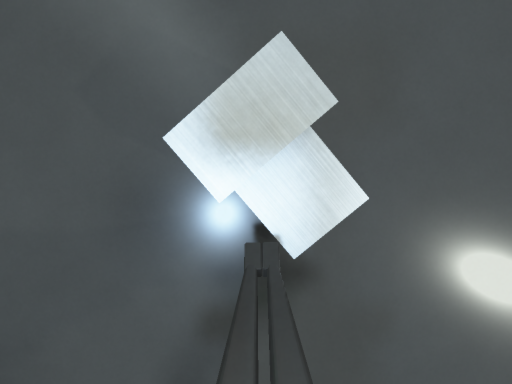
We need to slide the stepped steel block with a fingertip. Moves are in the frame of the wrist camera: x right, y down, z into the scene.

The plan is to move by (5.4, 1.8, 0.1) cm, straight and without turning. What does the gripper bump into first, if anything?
Nothing

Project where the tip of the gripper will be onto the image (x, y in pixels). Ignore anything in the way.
(364, 280)

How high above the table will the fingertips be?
2.4 cm
